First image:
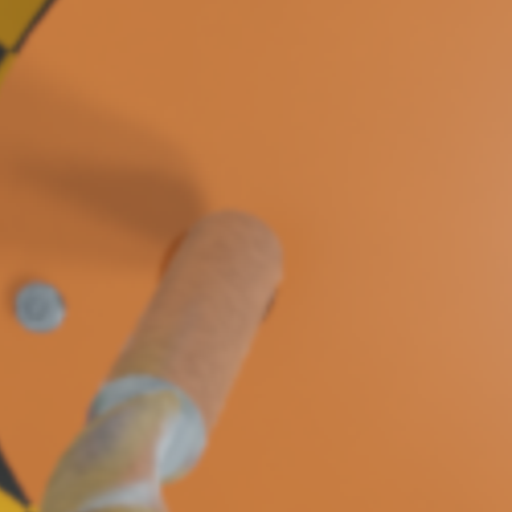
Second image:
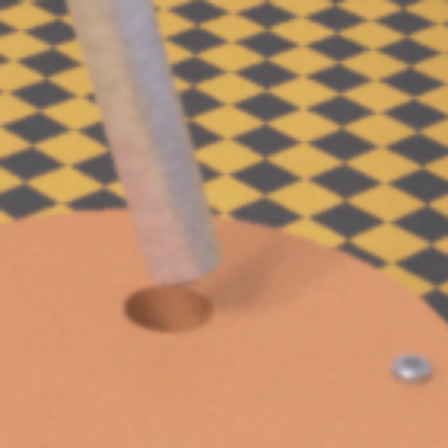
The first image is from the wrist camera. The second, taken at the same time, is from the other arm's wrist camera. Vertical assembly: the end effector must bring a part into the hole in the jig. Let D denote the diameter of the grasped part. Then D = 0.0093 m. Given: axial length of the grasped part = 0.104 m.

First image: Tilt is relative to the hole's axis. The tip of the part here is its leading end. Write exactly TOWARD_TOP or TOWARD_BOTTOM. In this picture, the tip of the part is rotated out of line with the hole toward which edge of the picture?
TOWARD_TOP
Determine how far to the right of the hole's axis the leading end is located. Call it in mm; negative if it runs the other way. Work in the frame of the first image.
+3
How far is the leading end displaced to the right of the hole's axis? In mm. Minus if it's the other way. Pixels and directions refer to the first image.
+3
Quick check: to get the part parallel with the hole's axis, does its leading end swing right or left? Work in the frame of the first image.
right
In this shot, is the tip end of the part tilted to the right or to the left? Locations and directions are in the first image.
It's tilted to the left.
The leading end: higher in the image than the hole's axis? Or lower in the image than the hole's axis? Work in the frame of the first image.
higher
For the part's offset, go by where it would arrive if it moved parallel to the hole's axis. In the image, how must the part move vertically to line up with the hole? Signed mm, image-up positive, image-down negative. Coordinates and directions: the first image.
-3 mm
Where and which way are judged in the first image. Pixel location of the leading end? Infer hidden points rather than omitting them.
[234, 255]
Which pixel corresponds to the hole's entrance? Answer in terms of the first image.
[217, 282]
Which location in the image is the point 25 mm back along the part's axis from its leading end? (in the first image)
[189, 343]
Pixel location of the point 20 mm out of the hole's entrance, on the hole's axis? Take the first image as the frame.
[171, 285]
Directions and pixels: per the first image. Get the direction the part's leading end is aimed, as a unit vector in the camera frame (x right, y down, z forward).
[0.00, -0.43, 0.90]
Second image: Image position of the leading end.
[187, 269]
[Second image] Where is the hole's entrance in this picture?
[168, 308]
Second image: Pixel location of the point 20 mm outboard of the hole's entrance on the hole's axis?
[175, 164]
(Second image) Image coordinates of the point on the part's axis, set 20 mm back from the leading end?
[144, 122]
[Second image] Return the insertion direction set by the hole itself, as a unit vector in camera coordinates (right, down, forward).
[-0.03, 0.82, 0.57]
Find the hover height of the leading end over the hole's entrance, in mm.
8
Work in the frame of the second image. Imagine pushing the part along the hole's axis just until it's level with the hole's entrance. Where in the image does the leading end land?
[184, 324]
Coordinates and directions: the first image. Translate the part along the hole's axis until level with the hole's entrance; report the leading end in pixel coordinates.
[250, 254]
